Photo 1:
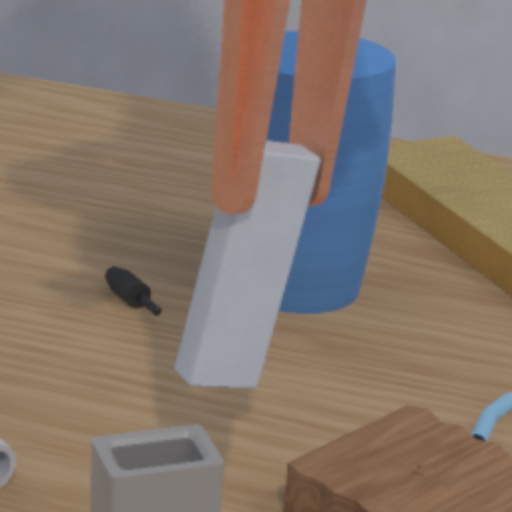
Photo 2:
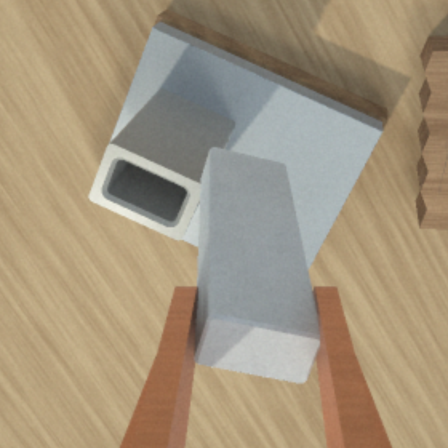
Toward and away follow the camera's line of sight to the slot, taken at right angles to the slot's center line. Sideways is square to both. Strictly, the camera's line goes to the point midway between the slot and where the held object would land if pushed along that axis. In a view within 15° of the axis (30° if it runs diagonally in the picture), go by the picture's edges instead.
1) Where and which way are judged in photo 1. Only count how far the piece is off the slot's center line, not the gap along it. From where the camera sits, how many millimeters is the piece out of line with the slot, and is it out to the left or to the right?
13.0 mm, to the right

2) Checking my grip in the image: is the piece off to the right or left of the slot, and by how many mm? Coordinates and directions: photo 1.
Right, 13.0 mm

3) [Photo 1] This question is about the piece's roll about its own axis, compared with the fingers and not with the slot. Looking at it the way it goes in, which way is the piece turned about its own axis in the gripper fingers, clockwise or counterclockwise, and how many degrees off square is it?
17° clockwise

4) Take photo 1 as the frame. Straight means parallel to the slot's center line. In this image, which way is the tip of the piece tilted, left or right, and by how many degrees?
Left, 11 degrees

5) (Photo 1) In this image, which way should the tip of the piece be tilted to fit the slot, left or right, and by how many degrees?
Right, 11 degrees

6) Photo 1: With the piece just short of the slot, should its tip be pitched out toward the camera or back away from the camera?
Back away from the camera

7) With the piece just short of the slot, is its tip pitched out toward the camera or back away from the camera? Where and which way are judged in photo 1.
Out toward the camera

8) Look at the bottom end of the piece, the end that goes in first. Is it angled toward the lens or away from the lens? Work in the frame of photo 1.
toward

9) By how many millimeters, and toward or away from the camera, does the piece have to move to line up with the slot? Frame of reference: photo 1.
26.2 mm toward the camera.

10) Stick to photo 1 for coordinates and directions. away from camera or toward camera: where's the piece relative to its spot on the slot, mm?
away from camera, 26.2 mm

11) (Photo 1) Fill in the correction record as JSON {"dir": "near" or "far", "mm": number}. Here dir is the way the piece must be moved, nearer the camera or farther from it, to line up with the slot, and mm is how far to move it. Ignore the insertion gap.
{"dir": "near", "mm": 26.2}

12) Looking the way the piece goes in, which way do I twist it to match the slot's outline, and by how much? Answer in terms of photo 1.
Clockwise, 6°

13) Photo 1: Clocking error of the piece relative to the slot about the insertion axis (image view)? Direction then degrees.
CCW 6 deg

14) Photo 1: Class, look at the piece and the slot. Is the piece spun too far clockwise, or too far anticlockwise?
anticlockwise
